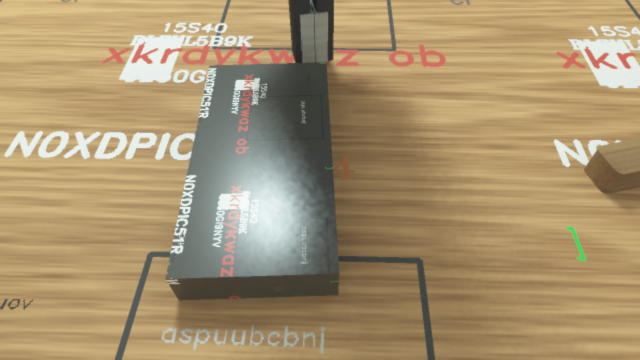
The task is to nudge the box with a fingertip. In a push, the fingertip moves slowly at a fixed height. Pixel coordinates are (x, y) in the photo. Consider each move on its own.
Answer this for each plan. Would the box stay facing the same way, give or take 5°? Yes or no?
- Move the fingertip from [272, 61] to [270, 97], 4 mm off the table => Yes
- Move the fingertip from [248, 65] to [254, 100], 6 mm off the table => Yes
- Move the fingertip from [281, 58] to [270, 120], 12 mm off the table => Yes
